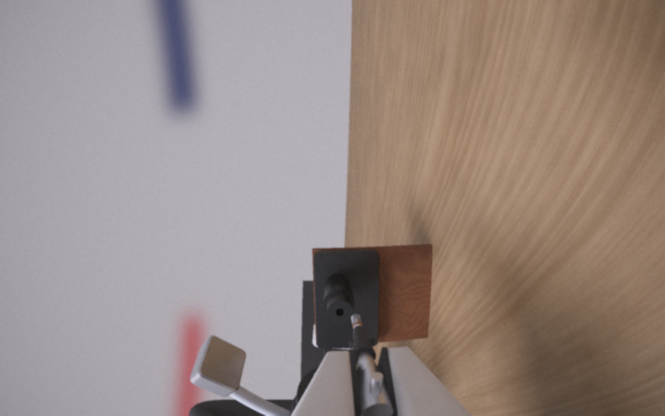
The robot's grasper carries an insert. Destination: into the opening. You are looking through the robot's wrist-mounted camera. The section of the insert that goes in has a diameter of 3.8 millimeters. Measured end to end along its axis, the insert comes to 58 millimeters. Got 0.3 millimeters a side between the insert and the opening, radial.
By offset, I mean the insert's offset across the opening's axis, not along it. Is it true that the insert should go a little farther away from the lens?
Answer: Yes

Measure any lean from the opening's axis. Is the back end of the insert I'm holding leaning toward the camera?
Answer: No.

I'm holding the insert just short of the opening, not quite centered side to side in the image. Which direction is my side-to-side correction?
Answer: Leftward.

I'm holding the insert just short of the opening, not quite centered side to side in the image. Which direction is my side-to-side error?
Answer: Rightward.
